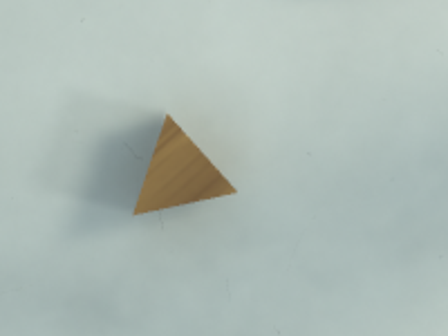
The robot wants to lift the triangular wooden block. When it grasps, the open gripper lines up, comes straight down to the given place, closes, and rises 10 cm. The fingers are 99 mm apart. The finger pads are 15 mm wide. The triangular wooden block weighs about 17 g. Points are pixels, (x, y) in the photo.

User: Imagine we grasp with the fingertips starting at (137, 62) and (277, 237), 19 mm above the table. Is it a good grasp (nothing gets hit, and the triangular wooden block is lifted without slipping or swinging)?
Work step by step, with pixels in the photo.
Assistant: Way in: clear.
The fingers overlap it by 12 mm from their tips.
Width at the pads: 45 mm
Once gripped, the pads press on it head-on.
Weight: about 17 g
Center of mass: (179, 172), 13 mm horizontally from the middle of where it's gripped
The pads can hold that.
Answer: Yes
